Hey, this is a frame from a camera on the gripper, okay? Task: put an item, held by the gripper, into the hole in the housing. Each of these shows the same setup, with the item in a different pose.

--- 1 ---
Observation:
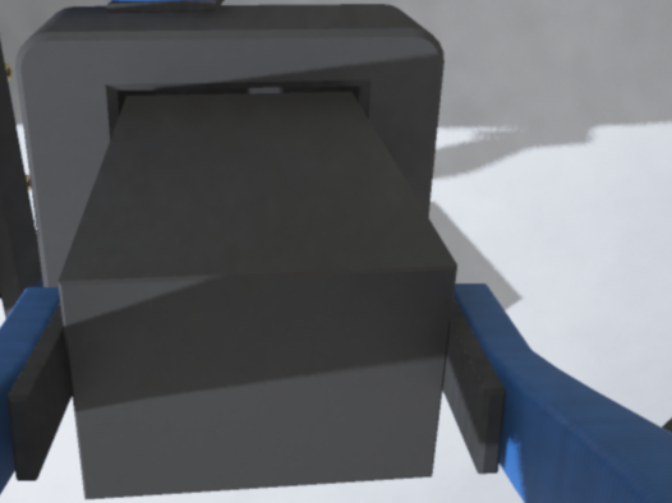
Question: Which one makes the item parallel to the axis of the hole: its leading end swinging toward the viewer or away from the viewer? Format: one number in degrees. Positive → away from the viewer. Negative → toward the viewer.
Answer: 0
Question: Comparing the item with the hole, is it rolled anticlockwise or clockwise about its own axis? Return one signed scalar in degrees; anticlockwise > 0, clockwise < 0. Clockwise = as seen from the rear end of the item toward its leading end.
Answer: 0
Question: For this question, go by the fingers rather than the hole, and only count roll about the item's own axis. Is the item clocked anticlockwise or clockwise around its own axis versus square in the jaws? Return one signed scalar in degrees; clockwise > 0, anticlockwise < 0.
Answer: 0
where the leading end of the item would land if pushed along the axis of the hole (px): x=241, y=164
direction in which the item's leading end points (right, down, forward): [-0.08, -0.35, 0.93]

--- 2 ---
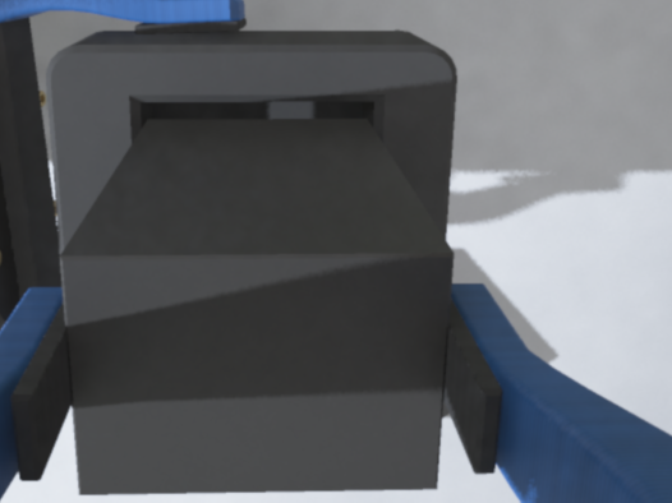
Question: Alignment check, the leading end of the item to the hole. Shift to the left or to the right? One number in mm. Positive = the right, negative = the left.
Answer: 0.0
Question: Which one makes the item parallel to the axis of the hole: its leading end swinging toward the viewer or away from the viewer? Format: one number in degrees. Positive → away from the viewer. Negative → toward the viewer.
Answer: 0
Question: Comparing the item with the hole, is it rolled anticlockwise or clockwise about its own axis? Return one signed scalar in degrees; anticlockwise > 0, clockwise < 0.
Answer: 0
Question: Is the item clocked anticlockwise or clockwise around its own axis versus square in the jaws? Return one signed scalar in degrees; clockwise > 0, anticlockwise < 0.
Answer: 0
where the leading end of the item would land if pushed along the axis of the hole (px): x=258, y=187
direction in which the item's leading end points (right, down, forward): [-0.02, -0.24, 0.97]

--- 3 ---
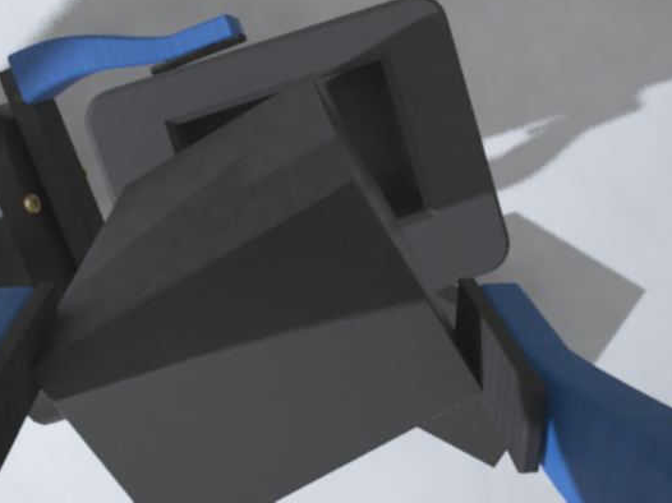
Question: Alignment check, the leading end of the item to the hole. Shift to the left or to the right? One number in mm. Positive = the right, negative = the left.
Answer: 11.5
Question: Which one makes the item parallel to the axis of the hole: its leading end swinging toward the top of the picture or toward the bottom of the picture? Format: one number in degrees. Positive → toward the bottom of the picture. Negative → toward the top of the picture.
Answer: 8
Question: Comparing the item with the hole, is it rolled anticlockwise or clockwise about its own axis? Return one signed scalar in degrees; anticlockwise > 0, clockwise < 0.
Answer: 14
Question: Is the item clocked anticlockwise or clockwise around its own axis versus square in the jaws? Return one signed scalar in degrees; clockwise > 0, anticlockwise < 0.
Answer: -32
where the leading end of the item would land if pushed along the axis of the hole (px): x=255, y=182
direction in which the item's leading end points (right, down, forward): [-0.02, -0.24, 0.97]

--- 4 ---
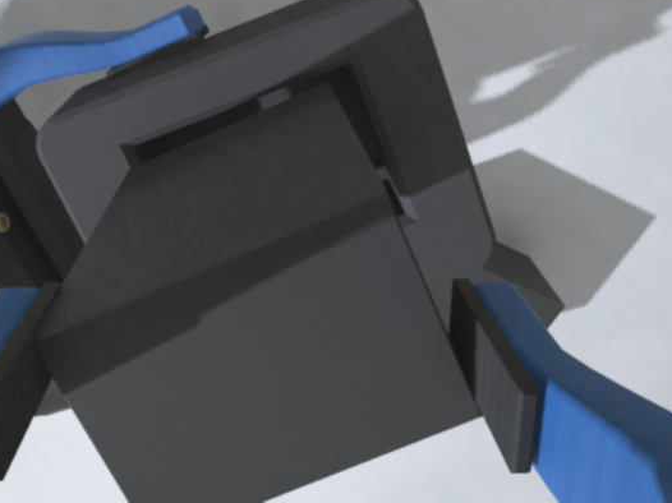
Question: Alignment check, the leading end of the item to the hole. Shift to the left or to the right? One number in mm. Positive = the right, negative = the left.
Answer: 2.9
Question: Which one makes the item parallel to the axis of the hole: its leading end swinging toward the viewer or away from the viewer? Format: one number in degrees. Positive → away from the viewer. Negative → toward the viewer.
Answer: -3
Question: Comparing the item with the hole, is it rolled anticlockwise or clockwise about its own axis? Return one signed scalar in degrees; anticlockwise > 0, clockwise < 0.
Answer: 3
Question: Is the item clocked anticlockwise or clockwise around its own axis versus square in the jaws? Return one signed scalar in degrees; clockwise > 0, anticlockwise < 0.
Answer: -24
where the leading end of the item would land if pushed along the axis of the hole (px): x=259, y=186
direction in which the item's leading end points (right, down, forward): [-0.02, -0.24, 0.97]

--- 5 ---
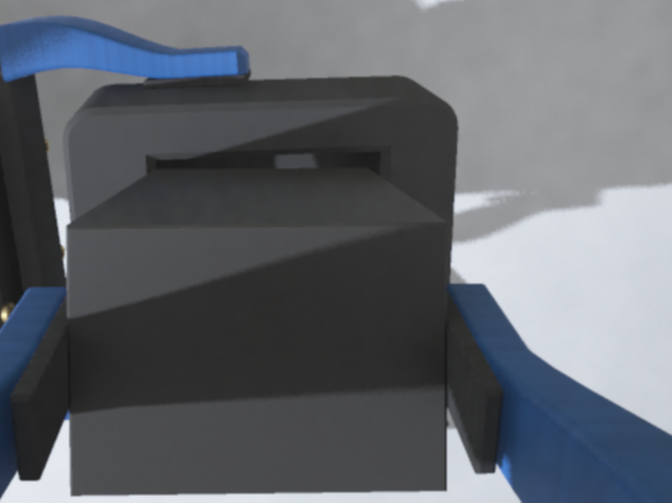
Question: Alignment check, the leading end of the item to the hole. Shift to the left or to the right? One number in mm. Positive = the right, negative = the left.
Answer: 2.5
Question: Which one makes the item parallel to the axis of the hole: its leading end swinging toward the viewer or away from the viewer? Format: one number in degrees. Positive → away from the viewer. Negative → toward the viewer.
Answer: -13
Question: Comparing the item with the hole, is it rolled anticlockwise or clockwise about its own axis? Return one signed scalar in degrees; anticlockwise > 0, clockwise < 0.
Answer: -1
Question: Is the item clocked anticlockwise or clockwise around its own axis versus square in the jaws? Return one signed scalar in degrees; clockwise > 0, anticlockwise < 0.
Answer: 0
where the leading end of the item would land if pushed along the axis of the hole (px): x=259, y=230
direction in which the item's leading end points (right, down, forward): [-0.01, -0.03, 1.00]

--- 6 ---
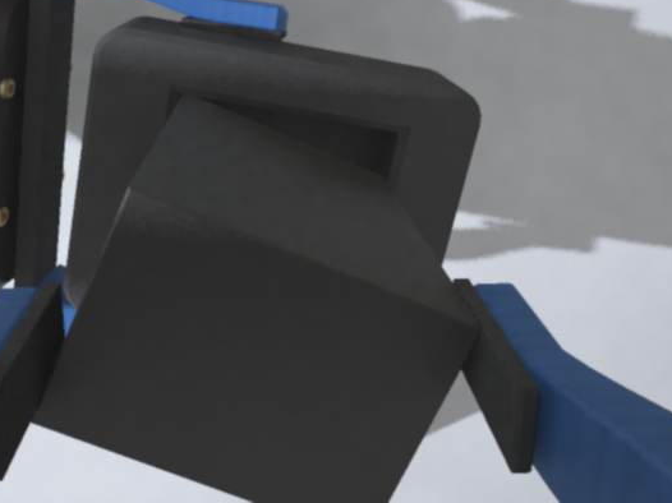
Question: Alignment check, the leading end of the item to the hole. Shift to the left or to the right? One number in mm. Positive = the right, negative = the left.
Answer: 4.9
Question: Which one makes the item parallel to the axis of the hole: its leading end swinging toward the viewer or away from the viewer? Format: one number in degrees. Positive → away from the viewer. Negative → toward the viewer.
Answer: -2
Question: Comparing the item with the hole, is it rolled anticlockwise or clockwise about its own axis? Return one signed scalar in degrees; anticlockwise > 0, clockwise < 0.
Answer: -13
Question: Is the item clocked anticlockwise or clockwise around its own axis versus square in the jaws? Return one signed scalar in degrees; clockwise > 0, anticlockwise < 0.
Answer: 24
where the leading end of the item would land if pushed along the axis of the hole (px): x=254, y=188
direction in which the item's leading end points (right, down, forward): [-0.03, -0.20, 0.98]

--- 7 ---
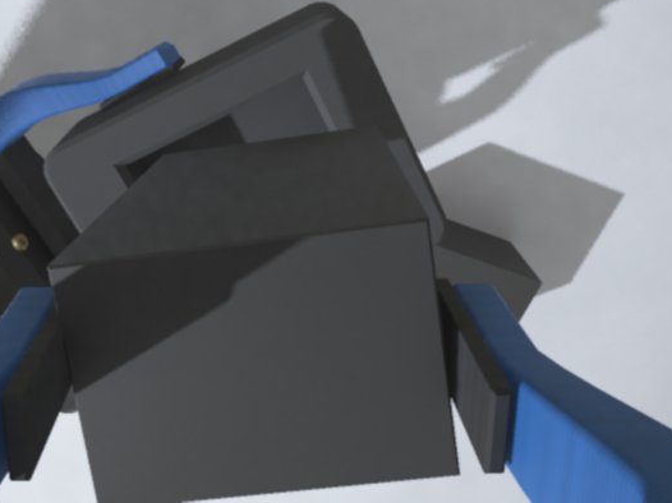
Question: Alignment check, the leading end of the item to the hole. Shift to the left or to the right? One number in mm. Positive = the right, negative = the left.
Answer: -7.9
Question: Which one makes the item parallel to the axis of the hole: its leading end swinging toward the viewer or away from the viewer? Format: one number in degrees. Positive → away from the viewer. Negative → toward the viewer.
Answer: -6
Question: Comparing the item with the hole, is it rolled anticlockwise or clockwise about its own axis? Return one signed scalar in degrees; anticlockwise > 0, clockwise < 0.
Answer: -18
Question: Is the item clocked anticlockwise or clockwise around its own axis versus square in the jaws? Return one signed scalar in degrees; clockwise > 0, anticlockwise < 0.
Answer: -9
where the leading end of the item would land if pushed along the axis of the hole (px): x=275, y=171
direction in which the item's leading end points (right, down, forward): [0.06, -0.15, 0.99]

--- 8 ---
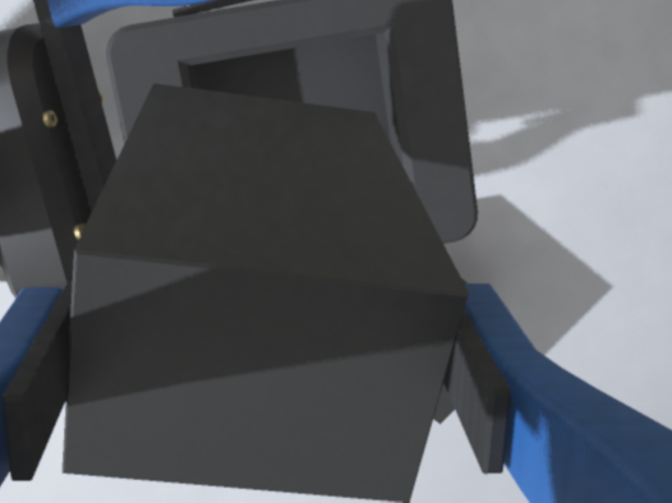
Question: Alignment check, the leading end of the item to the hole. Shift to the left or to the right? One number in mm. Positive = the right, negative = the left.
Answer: 11.1
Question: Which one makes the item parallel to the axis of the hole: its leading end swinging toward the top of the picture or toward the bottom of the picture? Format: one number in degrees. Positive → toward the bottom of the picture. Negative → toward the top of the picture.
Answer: 10
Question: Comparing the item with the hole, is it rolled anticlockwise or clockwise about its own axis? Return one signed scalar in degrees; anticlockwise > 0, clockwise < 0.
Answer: -18
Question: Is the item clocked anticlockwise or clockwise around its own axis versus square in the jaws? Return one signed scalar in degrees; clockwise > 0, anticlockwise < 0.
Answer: 8
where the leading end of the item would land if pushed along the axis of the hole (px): x=256, y=142
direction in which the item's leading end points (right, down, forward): [-0.03, -0.33, 0.94]
